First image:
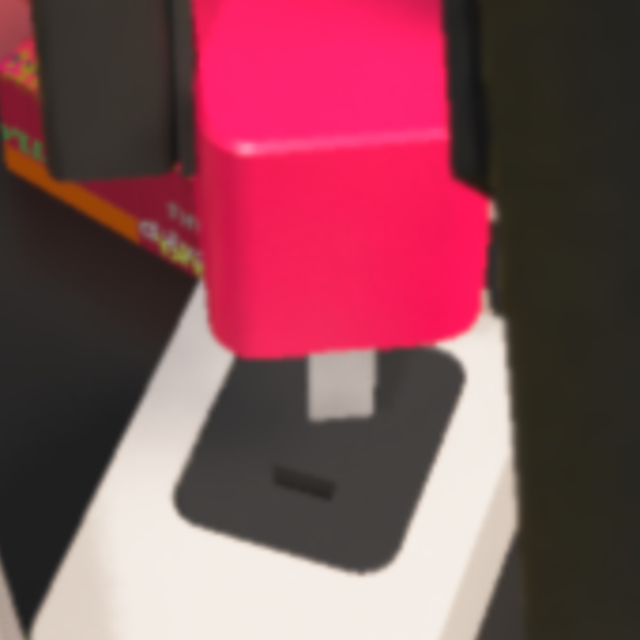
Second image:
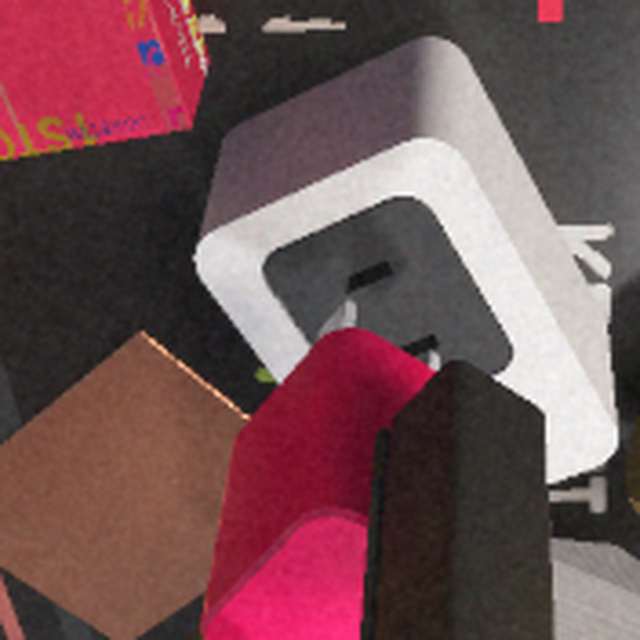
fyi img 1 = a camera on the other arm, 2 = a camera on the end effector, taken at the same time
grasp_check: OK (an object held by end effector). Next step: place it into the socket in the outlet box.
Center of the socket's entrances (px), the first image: (321, 434)
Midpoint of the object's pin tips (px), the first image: (333, 362)
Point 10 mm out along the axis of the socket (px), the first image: (323, 377)
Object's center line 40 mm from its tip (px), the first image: (336, 96)
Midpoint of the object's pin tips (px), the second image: (379, 342)
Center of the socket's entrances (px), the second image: (390, 314)
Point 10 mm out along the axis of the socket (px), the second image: (387, 360)
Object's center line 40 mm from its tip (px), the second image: (361, 569)
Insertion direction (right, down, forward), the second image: [0.00, -0.71, 0.70]
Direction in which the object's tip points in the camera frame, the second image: [0.00, -0.72, 0.70]
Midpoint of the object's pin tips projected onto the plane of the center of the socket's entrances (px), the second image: (383, 299)
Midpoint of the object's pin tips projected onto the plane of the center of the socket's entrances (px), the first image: (332, 417)
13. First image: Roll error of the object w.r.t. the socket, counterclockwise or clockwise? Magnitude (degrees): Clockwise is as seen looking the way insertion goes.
Counterclockwise, 26 degrees
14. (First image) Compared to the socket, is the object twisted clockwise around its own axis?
No
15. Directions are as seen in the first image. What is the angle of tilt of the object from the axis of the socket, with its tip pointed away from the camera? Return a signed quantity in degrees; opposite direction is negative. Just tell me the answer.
0
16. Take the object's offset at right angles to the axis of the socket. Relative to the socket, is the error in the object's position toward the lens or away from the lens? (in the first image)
Away from the lens
